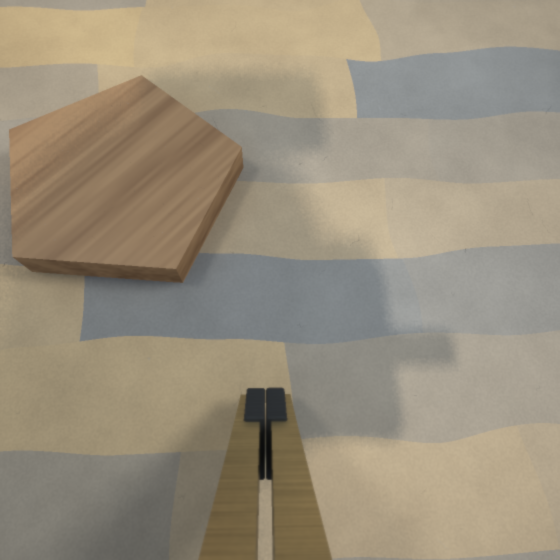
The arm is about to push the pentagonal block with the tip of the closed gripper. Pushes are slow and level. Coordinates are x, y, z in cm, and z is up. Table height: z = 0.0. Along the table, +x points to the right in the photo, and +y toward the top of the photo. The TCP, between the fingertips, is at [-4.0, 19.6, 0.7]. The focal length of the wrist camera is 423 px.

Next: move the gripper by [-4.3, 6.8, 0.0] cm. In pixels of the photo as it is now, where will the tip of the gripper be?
[146, 214]

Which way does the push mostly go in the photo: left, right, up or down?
up

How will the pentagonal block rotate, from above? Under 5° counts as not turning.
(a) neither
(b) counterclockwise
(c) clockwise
a

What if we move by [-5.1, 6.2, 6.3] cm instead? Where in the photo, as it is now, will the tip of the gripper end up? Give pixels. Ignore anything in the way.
[25, 81]
